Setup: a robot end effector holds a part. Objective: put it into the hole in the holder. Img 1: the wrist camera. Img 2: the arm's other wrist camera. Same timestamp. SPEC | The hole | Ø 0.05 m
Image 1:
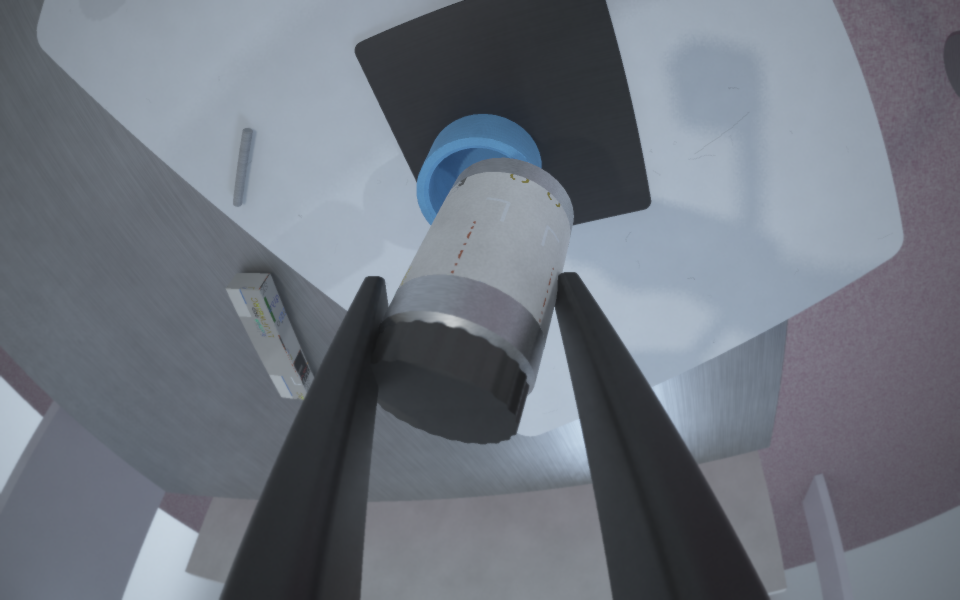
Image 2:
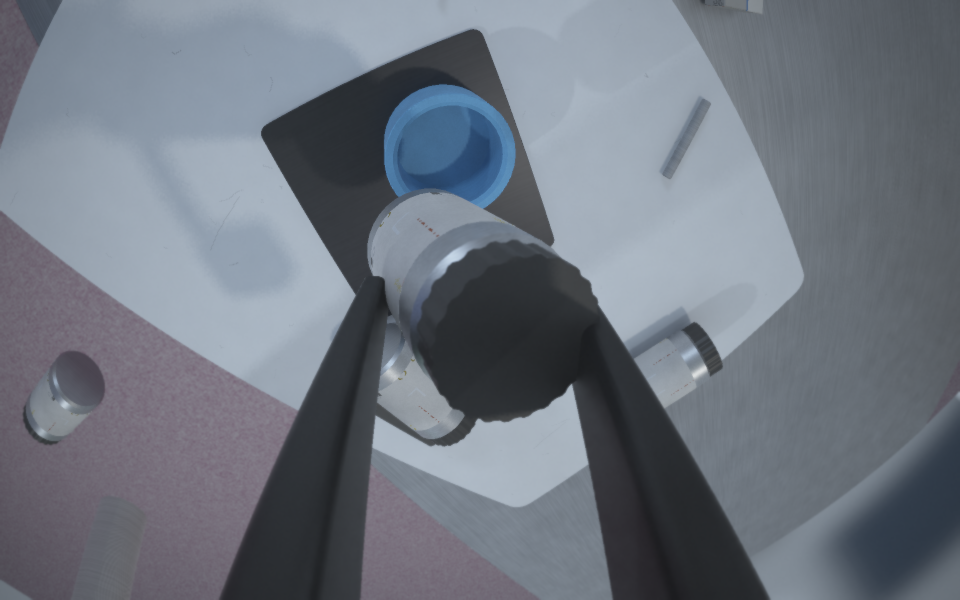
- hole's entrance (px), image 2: (451, 158)
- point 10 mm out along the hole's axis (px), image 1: (476, 206)
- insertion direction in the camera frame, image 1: [0.10, -0.66, 0.74]
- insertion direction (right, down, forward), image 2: [-0.19, -0.54, 0.82]

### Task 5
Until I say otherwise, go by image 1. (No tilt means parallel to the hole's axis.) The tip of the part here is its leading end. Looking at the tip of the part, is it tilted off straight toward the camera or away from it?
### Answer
Toward

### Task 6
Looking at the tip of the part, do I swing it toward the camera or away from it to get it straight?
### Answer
Away
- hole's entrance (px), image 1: (478, 196)

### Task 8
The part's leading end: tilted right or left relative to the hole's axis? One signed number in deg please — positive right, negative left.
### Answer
+10

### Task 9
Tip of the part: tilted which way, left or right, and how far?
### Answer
10° to the right
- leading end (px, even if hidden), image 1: (512, 207)
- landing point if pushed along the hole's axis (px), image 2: (416, 204)
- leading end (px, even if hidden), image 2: (425, 246)

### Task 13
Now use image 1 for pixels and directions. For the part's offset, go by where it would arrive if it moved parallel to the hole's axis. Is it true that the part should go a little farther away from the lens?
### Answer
Yes
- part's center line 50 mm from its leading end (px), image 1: (474, 309)
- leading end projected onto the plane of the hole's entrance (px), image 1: (516, 158)
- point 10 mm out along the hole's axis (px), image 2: (454, 164)
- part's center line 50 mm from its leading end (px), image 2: (470, 292)
